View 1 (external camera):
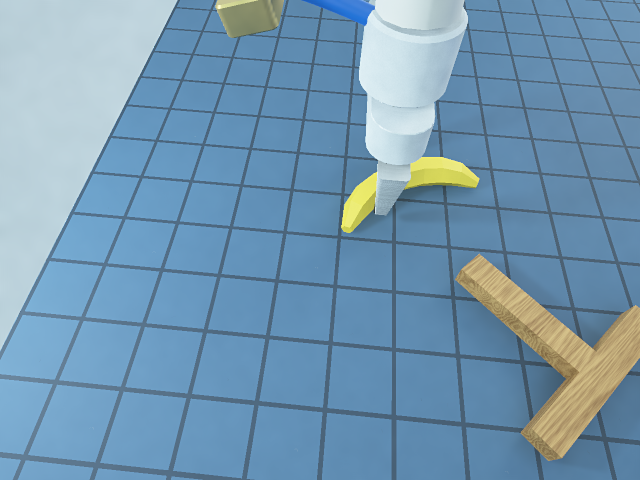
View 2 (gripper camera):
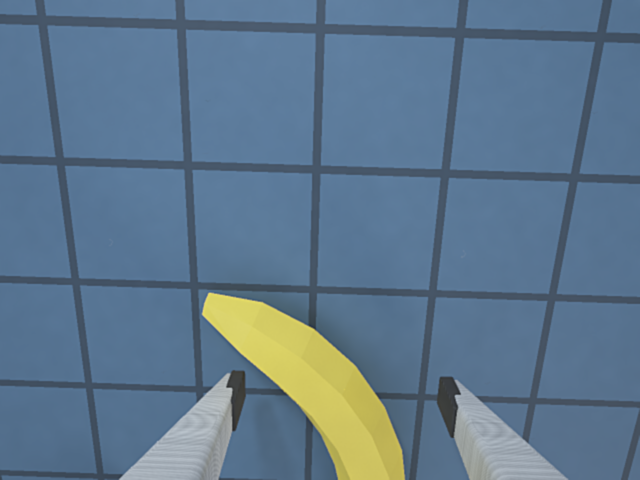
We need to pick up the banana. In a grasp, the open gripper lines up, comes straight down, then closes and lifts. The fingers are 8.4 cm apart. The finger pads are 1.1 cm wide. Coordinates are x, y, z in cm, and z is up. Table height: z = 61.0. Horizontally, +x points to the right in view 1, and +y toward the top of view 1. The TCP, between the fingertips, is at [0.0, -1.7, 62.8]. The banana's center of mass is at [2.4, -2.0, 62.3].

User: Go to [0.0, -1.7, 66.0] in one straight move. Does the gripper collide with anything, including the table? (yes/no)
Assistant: no
